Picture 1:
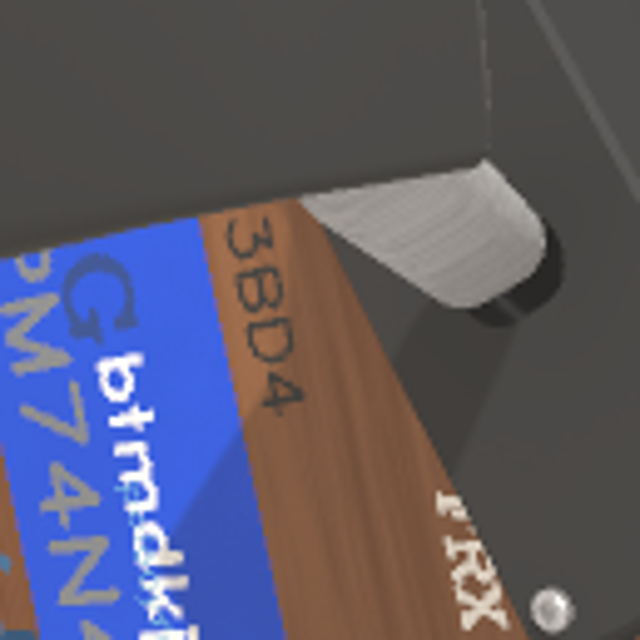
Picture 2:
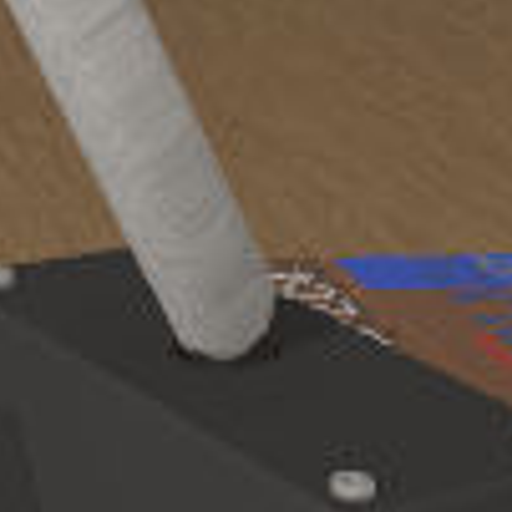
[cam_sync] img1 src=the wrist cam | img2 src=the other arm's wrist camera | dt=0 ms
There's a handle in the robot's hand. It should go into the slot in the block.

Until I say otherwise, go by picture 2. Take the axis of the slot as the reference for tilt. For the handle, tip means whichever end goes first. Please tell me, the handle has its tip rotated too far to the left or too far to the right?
Too far to the right.

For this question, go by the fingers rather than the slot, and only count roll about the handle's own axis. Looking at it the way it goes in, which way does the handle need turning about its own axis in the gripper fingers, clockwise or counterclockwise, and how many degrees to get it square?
34° clockwise

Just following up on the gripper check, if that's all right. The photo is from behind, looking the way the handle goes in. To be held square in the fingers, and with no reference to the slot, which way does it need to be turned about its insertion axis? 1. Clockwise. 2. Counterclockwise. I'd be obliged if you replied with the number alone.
1

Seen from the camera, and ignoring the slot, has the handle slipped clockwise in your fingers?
No

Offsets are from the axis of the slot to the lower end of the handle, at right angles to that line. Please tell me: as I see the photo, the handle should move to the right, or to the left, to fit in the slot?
To the left

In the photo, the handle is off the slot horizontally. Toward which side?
The right side

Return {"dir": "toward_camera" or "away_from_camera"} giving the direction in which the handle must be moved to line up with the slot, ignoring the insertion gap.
{"dir": "away_from_camera"}

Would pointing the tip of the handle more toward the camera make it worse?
No

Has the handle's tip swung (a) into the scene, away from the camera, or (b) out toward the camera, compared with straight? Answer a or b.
a

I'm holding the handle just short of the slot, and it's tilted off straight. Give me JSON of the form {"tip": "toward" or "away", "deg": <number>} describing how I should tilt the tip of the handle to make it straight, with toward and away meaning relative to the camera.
{"tip": "toward", "deg": 21}
